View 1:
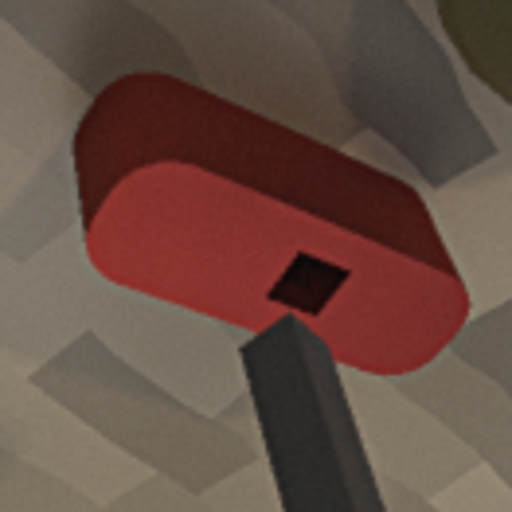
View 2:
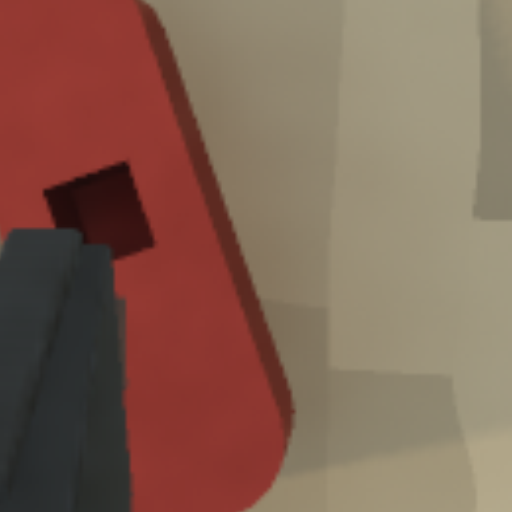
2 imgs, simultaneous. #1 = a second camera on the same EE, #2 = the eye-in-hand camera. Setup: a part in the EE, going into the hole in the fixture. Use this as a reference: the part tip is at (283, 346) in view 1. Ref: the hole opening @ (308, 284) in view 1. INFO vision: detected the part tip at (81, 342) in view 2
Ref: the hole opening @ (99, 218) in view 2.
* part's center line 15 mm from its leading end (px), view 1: (306, 420)
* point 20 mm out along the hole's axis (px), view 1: (337, 368)
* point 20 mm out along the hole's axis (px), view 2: (69, 220)
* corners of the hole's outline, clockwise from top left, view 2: (42, 190), (126, 159), (156, 246), (71, 276)
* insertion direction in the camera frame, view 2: [-0.03, -0.02, 1.00]
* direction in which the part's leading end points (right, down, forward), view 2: [-0.03, -0.02, 1.00]
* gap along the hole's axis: 23.1 mm
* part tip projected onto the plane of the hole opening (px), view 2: (114, 325)
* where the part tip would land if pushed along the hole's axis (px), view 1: (253, 248)

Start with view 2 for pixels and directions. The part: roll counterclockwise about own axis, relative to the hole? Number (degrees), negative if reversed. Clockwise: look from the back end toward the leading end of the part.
-19

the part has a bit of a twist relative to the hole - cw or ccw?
cw

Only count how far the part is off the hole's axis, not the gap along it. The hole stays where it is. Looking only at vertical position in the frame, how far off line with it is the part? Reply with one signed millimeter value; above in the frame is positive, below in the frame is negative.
-12.2 mm

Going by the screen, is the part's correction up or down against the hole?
The correction is up on the screen.

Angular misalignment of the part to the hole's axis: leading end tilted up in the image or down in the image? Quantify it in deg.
0 degrees

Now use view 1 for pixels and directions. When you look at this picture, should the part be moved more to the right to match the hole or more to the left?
right

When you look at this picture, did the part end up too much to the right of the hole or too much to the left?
left
